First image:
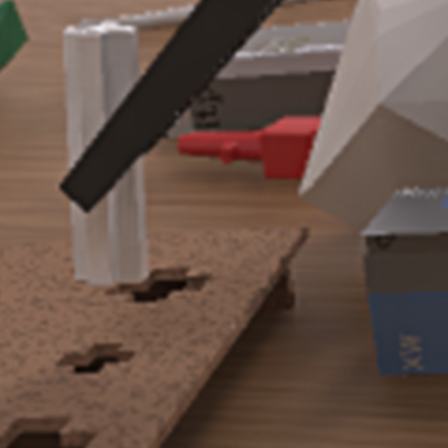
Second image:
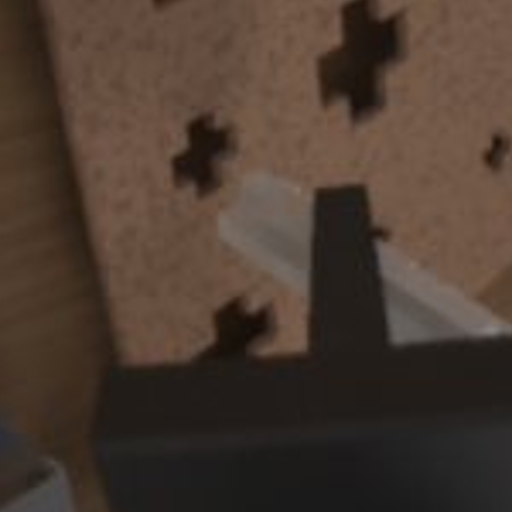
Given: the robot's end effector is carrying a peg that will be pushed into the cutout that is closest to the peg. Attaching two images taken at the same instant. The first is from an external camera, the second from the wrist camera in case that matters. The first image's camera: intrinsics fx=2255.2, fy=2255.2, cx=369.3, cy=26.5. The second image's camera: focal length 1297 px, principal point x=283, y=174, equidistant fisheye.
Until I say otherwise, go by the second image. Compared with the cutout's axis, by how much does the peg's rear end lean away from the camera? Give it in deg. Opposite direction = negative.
3
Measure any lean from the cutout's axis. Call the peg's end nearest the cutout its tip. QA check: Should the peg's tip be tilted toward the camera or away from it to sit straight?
The tip should be tilted 3° away from the camera.
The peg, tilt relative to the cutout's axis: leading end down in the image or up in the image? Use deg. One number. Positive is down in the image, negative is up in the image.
-8
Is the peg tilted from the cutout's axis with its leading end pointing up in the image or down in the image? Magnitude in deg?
8 degrees up
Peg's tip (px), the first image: x=111, y=282
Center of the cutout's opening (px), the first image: x=95, y=358
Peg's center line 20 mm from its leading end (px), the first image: x=105, y=151
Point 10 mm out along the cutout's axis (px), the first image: x=85, y=296
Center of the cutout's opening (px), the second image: x=205, y=155
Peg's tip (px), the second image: x=247, y=205
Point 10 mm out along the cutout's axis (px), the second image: x=259, y=177
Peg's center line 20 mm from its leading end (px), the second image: x=362, y=282
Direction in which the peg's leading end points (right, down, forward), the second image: [-0.69, -0.44, 0.58]
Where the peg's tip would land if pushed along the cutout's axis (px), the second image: x=185, y=178
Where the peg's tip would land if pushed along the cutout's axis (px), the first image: x=123, y=353
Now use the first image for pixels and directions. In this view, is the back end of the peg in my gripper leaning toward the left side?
No
